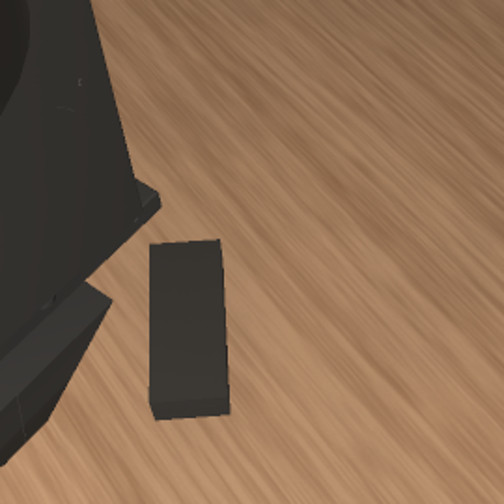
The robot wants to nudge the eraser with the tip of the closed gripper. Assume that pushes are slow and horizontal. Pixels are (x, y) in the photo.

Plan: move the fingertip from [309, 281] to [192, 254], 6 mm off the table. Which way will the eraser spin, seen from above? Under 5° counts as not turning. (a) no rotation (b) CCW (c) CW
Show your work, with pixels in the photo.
In the photo, it goes mostly left.
The center of mass is at [188, 326].
The push's line passes above the center of mass.
Pushing left, above the center of mass, turns it counterclockwise.
Answer: b
